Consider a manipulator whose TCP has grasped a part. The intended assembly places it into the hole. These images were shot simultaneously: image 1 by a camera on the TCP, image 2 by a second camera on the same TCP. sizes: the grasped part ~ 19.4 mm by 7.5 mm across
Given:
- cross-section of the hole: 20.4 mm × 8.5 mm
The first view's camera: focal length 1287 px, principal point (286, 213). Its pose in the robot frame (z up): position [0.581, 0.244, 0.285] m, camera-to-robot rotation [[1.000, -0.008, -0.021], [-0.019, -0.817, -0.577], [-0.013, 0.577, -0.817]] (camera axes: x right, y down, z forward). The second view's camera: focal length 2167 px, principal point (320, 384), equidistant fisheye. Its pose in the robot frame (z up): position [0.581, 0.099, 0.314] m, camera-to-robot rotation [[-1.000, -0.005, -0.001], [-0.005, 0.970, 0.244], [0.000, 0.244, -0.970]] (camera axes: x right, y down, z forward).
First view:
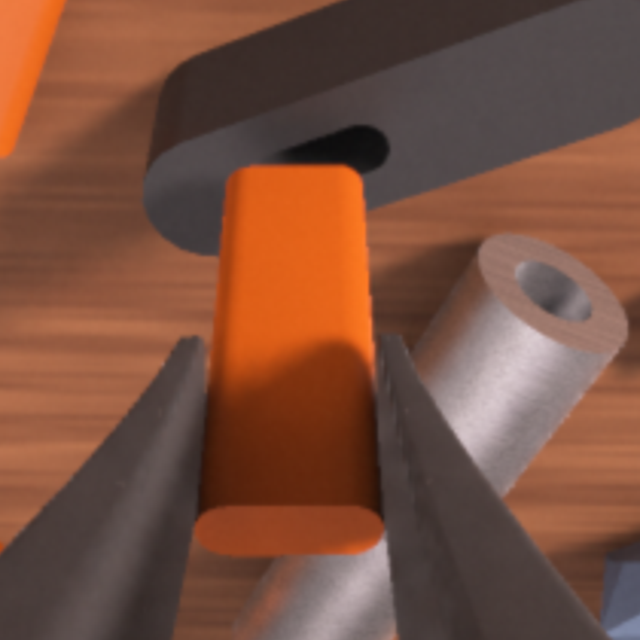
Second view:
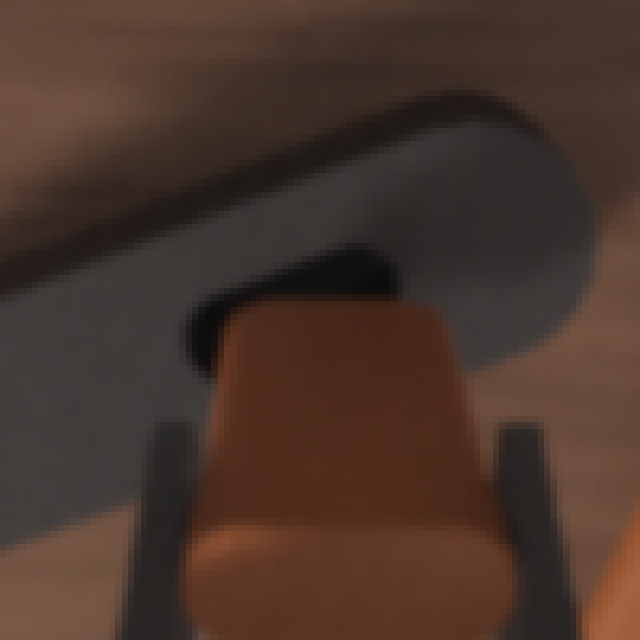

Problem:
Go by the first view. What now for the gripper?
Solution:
Twist the part 22 degrees counterclockwise, as seen from its tail end. Move the part 4.2 mm right and 0.8 mm to the far side. Then guide it straight in.
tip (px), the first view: (294, 188)
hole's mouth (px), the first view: (323, 162)
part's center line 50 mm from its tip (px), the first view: (290, 443)
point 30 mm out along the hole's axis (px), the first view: (325, 289)
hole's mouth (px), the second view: (292, 314)
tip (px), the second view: (339, 344)
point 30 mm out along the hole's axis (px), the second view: (287, 399)
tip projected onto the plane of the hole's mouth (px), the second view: (338, 324)
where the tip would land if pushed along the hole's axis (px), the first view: (294, 157)
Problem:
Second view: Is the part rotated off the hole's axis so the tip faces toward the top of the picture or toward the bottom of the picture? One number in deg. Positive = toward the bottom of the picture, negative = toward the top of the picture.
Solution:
0
